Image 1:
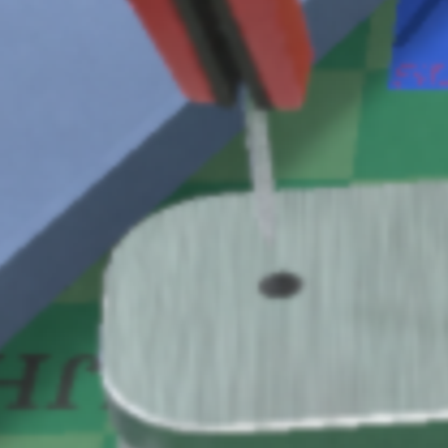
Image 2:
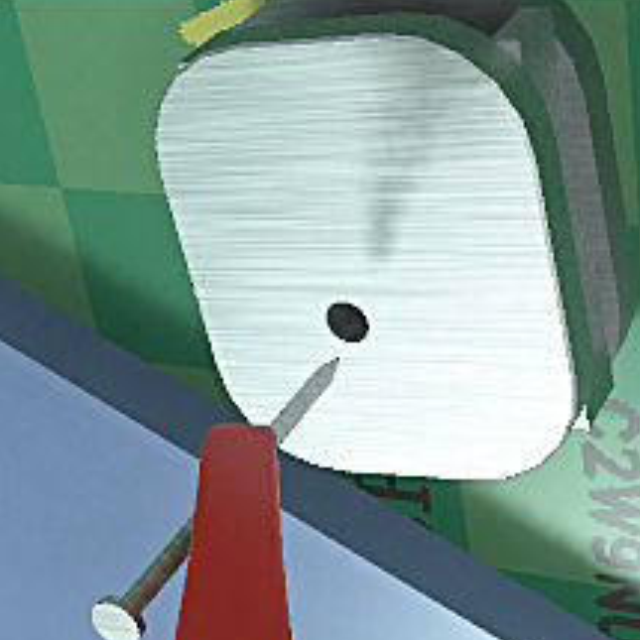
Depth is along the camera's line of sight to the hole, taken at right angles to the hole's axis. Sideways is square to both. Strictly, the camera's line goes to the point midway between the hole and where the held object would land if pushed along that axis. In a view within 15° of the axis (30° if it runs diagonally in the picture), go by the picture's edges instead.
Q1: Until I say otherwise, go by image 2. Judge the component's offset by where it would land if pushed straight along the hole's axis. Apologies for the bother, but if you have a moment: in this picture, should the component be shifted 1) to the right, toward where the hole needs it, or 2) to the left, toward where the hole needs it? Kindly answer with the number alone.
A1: 2
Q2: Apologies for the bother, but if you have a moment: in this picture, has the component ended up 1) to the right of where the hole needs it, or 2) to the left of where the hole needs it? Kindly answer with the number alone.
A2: 1
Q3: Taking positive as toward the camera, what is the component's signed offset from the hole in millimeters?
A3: +1 mm
